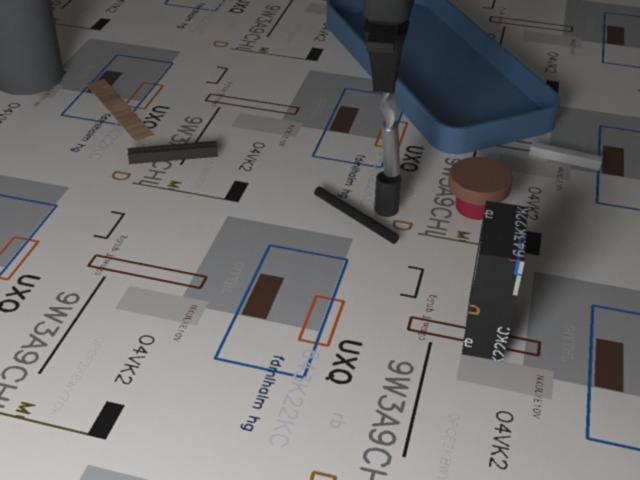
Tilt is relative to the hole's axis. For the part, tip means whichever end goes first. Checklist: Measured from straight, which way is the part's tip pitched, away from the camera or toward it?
The tip is pitched 9° away from the camera.

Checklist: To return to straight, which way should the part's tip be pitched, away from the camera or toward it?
The tip should be pitched 9° toward the camera.

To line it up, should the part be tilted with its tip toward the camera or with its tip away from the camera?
Tilt it 9° with its tip toward the camera.

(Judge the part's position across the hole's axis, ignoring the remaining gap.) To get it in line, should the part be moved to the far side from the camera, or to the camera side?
To the camera side, 2.3 mm.

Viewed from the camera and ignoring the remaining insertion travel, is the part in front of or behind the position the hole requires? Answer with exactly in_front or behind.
behind

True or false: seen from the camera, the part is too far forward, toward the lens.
False

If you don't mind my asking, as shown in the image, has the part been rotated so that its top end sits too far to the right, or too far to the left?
Its top end sits 5° too far to the left.

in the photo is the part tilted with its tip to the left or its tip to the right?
right

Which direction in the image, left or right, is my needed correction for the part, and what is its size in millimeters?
Left, 2.1 mm

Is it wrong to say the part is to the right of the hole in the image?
No
